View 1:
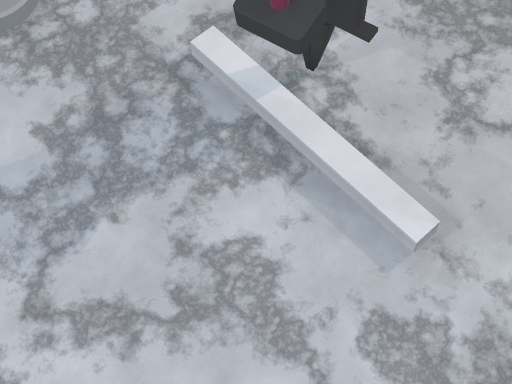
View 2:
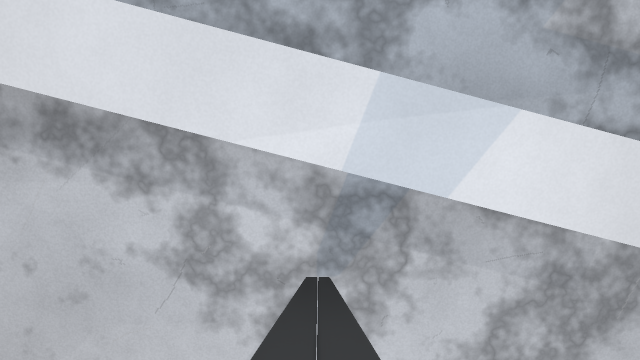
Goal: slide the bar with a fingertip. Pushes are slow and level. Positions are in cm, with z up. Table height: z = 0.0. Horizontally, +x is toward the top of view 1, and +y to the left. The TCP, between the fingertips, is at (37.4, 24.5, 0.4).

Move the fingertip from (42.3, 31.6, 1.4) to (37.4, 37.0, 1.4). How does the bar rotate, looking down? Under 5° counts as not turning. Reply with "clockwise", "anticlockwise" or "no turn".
anticlockwise
